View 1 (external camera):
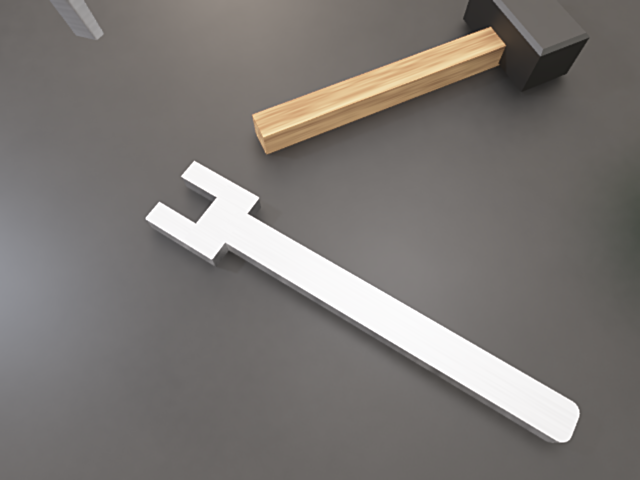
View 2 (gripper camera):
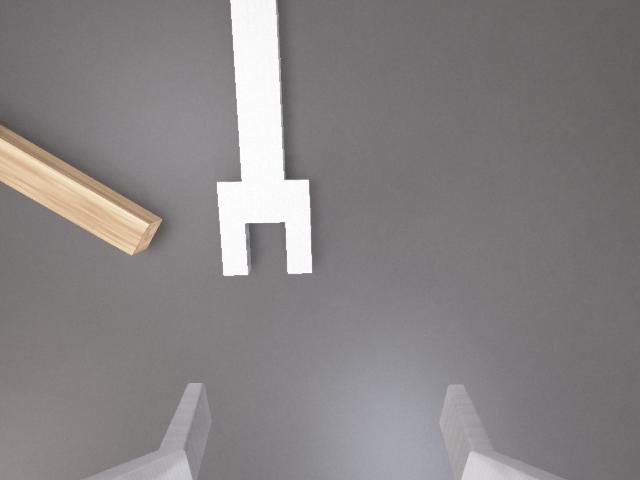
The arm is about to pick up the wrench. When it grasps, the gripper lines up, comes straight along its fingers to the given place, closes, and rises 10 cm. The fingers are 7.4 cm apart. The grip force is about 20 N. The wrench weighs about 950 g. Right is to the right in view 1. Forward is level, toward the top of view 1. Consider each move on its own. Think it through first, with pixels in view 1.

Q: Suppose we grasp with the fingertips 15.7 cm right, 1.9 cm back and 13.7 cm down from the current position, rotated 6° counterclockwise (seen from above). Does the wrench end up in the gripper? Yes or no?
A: Open fingertips: (335, 294) and (383, 205)
Their height above the table: 0.8 cm
Way in: a finger hits the wrench at (315, 289).
Answer: No

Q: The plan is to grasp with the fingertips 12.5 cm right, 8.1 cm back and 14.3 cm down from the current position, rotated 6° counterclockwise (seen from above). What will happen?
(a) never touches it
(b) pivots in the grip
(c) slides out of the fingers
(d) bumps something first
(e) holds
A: Open fingertips: (284, 394) and (338, 292)
Their height above the table: 0.2 cm
Way in: a finger hits the wrench at (322, 271).
Answer: d
